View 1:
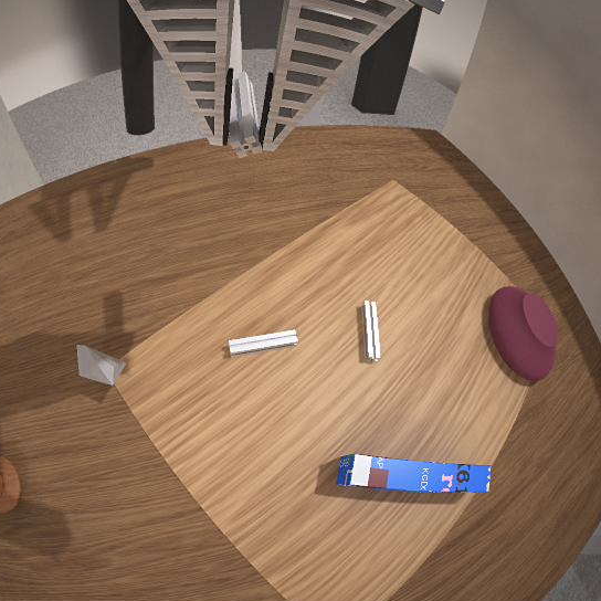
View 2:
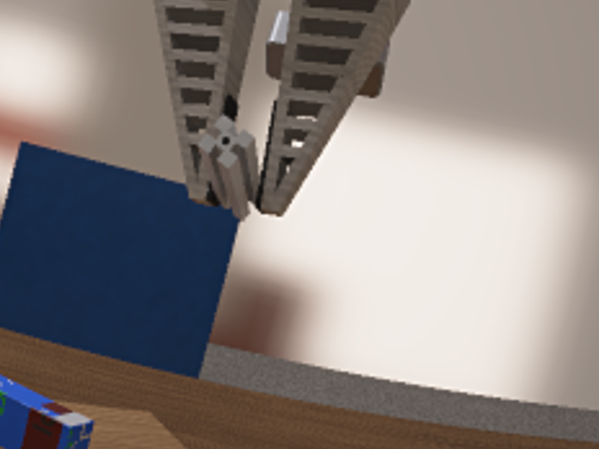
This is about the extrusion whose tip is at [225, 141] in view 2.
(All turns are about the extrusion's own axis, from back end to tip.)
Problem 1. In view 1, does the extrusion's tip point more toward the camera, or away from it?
Away
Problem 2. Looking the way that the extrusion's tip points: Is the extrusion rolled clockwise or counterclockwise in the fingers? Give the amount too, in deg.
27 deg counterclockwise
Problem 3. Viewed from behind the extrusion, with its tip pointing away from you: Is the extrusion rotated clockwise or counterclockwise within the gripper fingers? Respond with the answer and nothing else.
Counterclockwise
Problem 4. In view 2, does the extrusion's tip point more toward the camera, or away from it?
Toward
